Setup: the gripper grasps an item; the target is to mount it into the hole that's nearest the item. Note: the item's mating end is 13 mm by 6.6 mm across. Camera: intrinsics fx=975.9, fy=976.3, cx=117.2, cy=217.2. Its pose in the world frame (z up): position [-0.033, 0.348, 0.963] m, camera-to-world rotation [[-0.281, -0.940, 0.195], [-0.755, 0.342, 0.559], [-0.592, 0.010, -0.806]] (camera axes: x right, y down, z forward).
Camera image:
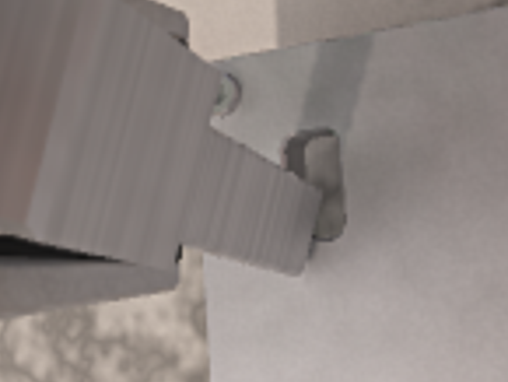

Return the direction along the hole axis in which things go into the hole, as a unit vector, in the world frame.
[0.00, 0.00, -1.00]
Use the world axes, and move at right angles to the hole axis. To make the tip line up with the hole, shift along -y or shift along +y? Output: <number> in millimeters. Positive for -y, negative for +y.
+4.5
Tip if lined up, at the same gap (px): [307, 185]
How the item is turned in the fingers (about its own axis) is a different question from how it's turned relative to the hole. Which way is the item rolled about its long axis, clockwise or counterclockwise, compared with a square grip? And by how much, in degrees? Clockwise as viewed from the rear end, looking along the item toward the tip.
Clockwise, 11.1 degrees
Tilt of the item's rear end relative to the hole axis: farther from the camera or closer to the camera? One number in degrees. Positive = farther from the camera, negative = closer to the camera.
-8.0
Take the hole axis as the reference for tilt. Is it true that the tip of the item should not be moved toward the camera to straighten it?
No
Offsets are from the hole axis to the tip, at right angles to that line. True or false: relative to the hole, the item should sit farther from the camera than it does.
False
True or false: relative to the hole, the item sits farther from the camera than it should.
True
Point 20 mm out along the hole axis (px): [242, 182]
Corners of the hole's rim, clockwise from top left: [281, 136], [336, 129], [343, 236], [288, 239]
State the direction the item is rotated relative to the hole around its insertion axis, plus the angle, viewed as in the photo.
clockwise, 15.3°
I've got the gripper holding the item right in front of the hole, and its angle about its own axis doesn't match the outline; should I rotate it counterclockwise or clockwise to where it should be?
Rotate it 15.3° counterclockwise.
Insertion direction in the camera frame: [0.59, -0.01, 0.81]
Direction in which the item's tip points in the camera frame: [0.47, 0.14, 0.87]
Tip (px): [291, 229]
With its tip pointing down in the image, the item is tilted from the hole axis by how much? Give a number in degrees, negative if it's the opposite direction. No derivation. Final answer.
+8.7
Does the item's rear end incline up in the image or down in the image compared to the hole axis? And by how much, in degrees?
Up, 8.7 degrees
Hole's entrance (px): [312, 185]
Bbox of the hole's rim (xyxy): [281, 129, 343, 239]
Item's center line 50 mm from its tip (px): [129, 161]
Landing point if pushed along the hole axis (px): [296, 229]
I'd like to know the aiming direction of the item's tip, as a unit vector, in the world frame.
[-0.09, 0.18, -0.98]
